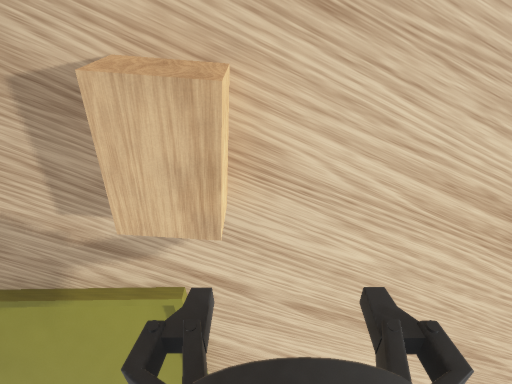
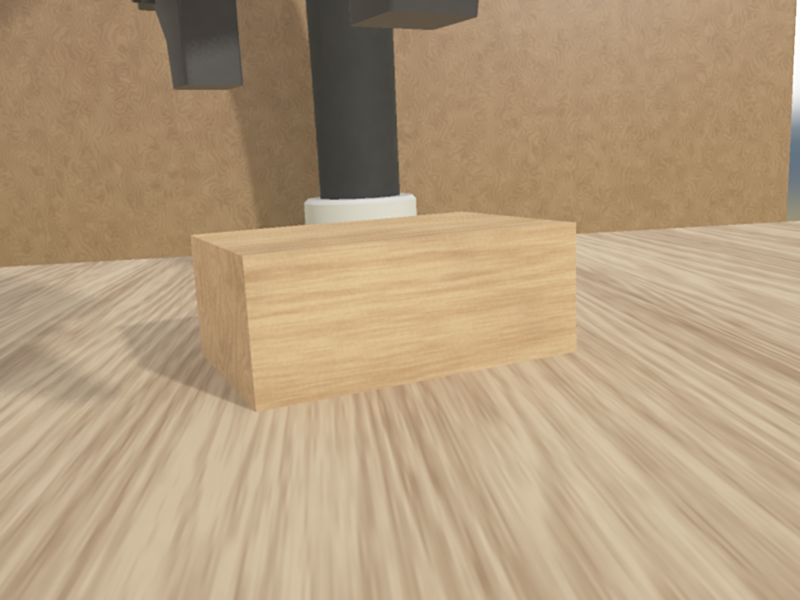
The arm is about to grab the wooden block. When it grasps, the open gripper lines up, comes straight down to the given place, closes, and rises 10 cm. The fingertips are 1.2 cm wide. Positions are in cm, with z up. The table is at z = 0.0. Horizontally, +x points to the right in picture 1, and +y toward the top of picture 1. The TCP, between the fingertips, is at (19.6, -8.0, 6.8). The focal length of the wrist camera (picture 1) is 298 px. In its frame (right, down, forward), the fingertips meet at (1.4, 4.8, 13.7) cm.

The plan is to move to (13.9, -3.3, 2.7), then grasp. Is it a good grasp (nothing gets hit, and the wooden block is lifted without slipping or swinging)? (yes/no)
yes

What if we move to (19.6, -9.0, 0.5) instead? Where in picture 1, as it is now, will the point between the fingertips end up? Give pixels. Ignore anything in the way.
(279, 223)

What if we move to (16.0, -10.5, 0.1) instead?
(225, 236)

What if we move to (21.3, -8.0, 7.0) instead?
(324, 301)
